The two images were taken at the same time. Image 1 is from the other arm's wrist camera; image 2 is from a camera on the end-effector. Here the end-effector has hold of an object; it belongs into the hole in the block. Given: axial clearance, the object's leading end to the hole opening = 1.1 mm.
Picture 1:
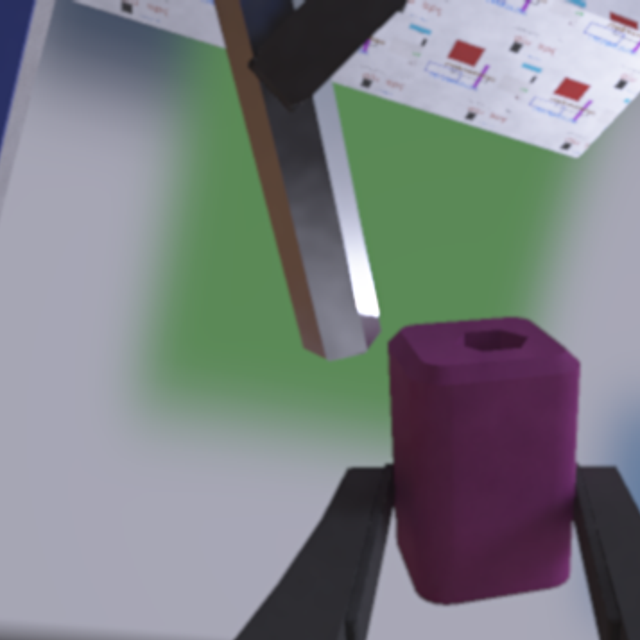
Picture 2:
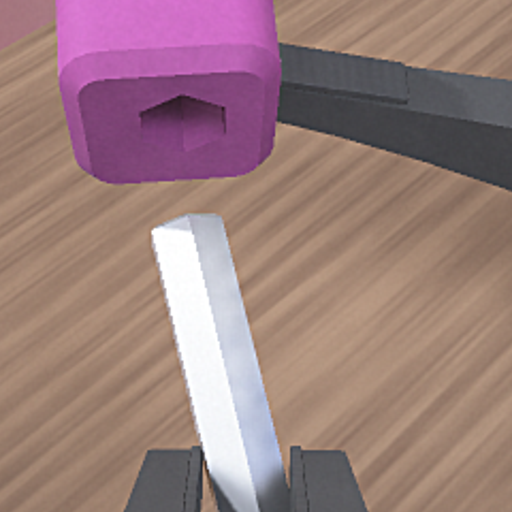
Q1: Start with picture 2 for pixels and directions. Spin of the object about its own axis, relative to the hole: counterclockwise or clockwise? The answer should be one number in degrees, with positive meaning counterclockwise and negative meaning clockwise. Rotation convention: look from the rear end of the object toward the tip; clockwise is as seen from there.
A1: -2
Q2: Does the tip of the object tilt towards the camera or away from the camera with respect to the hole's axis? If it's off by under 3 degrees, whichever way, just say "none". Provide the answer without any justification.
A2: Towards
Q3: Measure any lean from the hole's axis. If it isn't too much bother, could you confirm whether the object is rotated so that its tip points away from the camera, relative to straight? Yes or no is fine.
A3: No
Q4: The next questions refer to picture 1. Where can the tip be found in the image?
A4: (343, 343)
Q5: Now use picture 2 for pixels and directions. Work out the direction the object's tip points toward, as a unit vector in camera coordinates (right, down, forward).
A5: [-0.23, -0.96, 0.15]
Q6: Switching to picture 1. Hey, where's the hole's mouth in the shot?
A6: (491, 340)
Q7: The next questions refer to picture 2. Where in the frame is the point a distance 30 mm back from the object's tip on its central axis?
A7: (243, 467)
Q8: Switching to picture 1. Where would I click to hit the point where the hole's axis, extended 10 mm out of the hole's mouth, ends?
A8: (492, 262)
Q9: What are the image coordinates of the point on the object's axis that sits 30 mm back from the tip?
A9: (285, 88)
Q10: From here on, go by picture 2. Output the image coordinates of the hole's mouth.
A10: (183, 124)
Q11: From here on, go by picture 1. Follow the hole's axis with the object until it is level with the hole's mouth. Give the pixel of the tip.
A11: (344, 352)
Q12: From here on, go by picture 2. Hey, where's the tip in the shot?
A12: (185, 226)
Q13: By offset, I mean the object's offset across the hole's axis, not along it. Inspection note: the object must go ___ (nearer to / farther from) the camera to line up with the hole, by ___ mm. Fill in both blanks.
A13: Nearer to, 18.9 mm
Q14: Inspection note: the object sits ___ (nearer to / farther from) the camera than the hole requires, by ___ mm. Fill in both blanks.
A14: Farther from, 18.9 mm
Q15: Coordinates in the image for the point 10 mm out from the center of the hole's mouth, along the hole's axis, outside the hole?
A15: (190, 210)
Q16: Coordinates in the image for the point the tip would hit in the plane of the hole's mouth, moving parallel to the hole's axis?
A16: (184, 218)
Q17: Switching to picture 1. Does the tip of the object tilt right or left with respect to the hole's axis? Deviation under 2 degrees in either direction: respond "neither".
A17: Right
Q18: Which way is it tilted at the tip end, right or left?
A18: right
